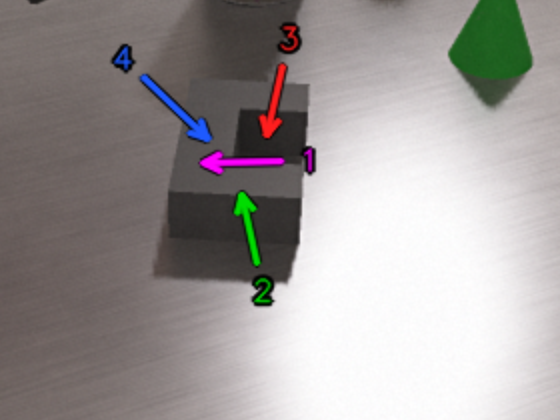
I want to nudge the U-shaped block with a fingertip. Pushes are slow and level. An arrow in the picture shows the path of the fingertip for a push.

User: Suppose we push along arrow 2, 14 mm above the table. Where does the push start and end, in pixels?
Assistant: From (257, 263) to (241, 195)

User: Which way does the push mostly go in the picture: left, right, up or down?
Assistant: up

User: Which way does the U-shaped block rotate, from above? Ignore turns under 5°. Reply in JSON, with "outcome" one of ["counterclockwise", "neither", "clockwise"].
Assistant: {"outcome": "neither"}
